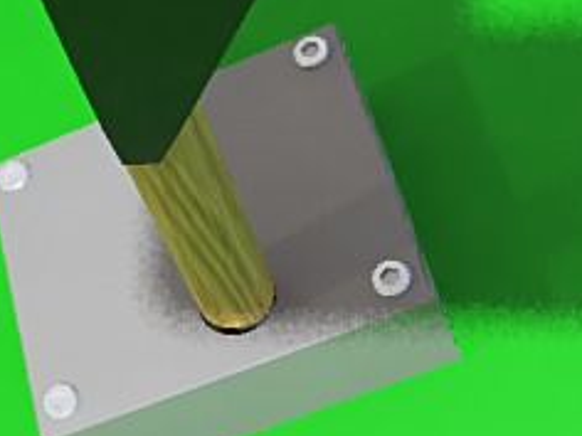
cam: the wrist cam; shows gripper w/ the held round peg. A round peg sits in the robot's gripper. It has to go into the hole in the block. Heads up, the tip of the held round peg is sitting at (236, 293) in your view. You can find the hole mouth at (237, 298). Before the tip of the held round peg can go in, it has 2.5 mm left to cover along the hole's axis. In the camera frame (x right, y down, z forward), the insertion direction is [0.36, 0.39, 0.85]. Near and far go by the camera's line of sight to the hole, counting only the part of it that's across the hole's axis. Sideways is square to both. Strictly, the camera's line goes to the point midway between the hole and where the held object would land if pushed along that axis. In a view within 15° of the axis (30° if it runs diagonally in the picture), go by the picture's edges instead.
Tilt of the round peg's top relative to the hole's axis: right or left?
Right

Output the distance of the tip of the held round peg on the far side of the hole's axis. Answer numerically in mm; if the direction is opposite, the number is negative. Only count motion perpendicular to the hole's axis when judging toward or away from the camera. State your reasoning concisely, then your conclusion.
Bottom at (236, 293), hole at (237, 298)
Gap along the axis ≈ 2.5 mm
Pushed straight in, it lands at (240, 299)
Its miss has a component of 3.1 px toward the camera
Scale that way ≈ 5.13 px/mm
Offset = 3.1 / 5.13 = 0.6 mm
So: -0.6

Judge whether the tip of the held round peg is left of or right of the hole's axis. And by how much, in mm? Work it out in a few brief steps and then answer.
Bottom at (236, 293), hole at (237, 298)
Gap along the axis ≈ 2.5 mm
Pushed straight in, it lands at (240, 299)
Its miss has a component of 2.2 px right
Scale that way ≈ 5.94 px/mm
Offset = 2.2 / 5.94 = 0.4 mm
So: Right, 0.4 mm

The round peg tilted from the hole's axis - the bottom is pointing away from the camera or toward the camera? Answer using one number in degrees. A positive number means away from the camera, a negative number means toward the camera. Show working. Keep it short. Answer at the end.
Bottom at (236, 293)
30 mm back along its center line: (189, 193)
If it were straight, that would be at (176, 211)
The difference has a component of 6.9 px away from the camera
At about 5.52 px/mm, that's 6.9 / 5.52 = 1.3 mm
Its top leans asin(1.3 / 30) = 2° that way, so its bottom points toward the camera
So: -2
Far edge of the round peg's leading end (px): (216, 266)
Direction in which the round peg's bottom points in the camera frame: [0.29, 0.48, 0.83]
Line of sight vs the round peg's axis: 33°
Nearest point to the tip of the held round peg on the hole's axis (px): (232, 291)
